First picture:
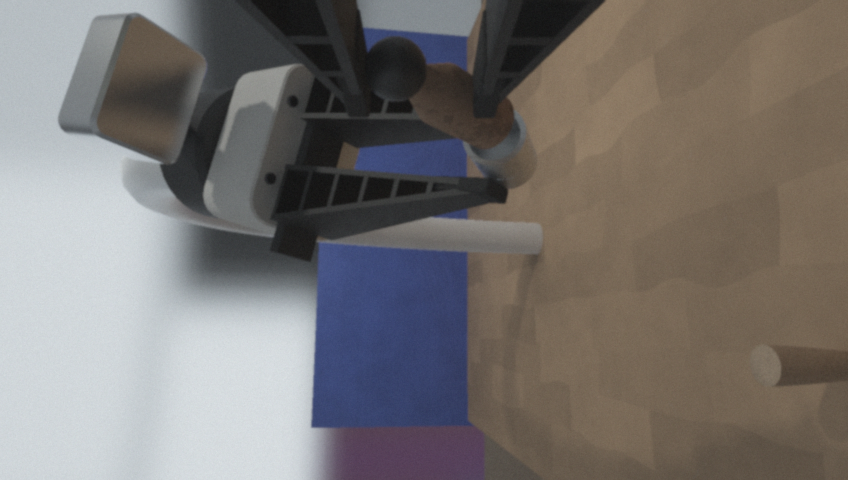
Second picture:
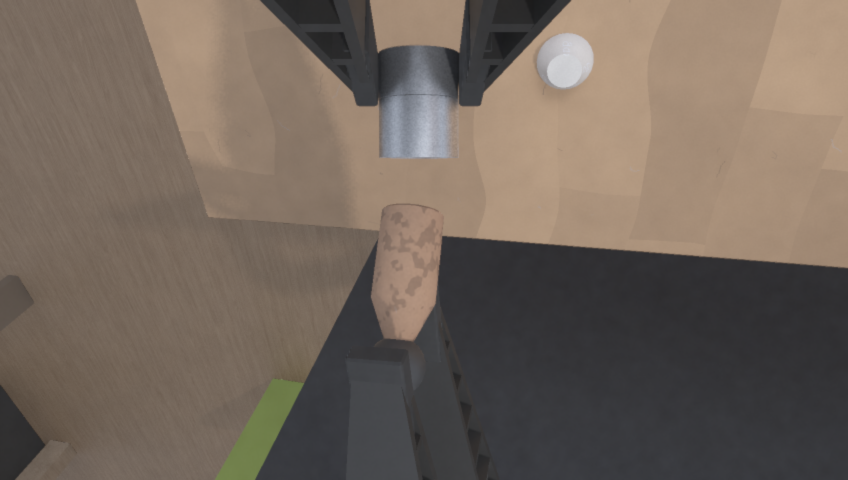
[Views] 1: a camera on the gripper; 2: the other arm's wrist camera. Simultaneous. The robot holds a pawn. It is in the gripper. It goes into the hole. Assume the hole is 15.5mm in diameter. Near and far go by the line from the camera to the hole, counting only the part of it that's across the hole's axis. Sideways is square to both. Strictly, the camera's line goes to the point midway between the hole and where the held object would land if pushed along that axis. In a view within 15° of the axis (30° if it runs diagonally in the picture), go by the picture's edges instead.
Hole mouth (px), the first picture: (493, 135)
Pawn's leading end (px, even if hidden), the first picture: (490, 122)
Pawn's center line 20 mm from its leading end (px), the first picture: (443, 96)
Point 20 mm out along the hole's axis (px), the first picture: (477, 105)
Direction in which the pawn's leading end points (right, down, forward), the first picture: [0.65, 0.16, 0.74]
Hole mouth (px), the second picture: (418, 157)
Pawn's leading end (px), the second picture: (413, 212)
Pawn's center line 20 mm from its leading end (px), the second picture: (403, 293)
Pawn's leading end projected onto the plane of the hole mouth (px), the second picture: (412, 157)
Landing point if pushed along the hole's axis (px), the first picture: (500, 140)
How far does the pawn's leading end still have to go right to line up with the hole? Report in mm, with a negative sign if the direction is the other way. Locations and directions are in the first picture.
-0.9
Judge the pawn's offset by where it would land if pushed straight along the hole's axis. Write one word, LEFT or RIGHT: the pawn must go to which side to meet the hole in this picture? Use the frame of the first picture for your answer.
LEFT
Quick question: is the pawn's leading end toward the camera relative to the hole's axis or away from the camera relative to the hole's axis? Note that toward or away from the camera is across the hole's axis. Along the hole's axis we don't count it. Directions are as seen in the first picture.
Toward
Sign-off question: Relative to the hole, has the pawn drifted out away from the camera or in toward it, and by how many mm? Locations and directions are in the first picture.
In toward the camera, 2.5 mm
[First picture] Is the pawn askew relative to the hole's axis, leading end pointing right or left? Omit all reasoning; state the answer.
Right
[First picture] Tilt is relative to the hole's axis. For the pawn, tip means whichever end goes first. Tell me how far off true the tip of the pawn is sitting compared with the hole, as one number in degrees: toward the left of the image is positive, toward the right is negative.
-20°
